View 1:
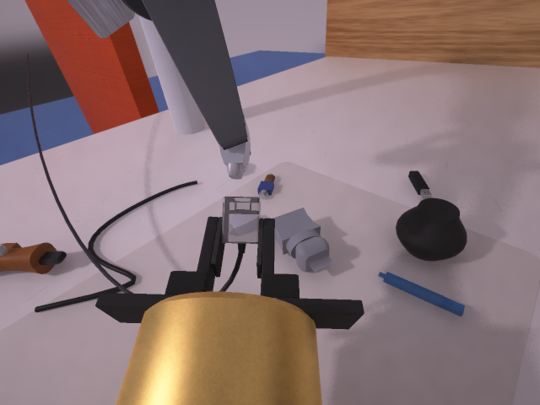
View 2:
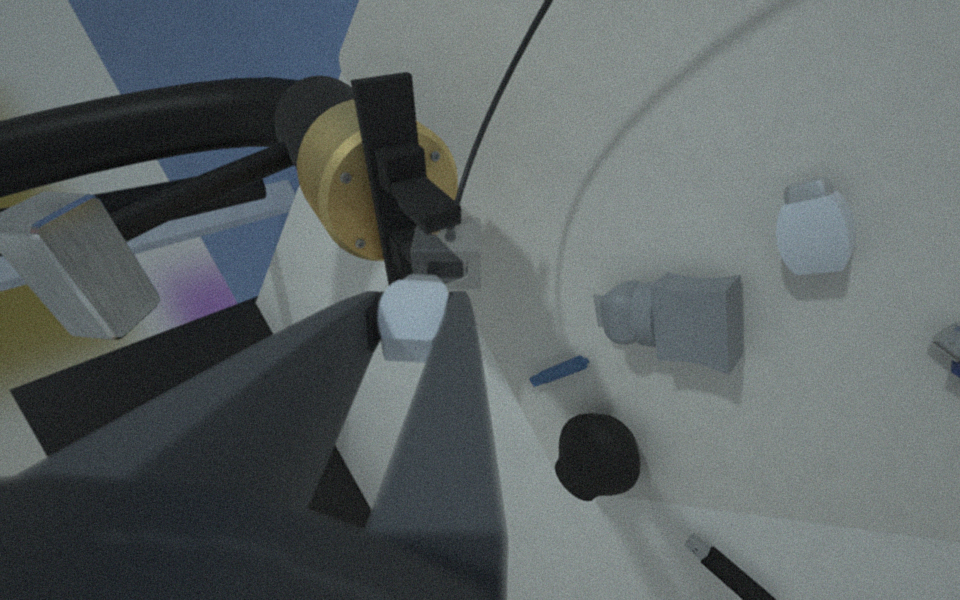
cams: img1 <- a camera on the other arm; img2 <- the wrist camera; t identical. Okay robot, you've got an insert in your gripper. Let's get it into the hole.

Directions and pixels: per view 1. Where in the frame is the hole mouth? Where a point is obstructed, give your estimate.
(243, 199)
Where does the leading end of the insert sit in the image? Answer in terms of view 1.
(235, 177)
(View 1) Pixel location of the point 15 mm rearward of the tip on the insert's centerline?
(235, 150)
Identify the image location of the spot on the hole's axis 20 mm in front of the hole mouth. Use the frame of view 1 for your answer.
(244, 165)
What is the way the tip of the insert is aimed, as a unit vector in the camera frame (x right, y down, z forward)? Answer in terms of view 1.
[0.00, 1.00, -0.09]
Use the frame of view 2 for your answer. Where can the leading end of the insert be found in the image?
(424, 281)
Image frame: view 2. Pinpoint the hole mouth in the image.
(446, 271)
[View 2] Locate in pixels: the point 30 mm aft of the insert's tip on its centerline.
(410, 341)
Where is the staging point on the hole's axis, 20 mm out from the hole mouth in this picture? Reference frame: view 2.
(443, 305)
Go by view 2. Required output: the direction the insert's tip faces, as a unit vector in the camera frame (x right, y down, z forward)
[0.03, -0.64, 0.77]
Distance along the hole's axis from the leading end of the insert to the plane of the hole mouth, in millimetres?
11.5 mm
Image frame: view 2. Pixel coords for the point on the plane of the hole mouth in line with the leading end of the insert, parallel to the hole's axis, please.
(427, 262)
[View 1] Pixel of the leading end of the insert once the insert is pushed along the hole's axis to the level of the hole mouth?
(234, 198)
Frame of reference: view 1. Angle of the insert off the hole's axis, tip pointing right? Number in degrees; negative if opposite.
2
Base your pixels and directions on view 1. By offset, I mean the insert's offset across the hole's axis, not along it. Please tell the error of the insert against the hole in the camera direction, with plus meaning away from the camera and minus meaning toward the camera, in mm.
-6.6 mm
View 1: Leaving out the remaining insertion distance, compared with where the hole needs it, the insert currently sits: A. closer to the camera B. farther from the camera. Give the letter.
A
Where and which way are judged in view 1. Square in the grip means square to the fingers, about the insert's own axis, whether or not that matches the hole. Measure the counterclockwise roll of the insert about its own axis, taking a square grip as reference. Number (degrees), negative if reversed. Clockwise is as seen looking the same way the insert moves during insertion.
-3
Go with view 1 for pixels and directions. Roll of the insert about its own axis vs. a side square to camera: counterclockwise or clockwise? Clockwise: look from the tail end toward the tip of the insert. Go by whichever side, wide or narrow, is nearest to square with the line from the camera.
clockwise
